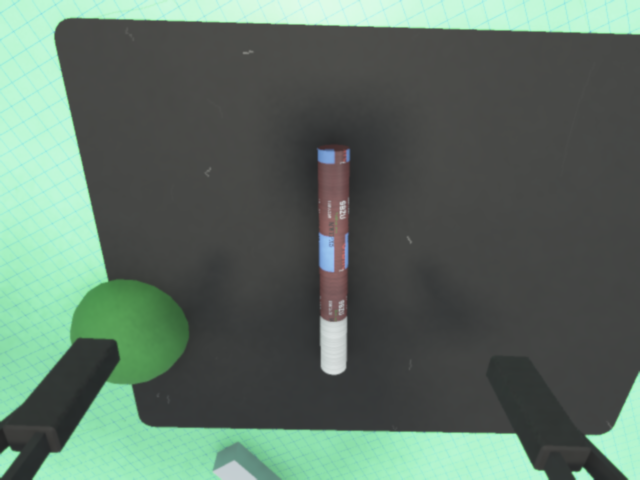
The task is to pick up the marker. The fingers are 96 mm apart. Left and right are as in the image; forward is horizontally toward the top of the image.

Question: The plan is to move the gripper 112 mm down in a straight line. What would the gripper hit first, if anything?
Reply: Nothing
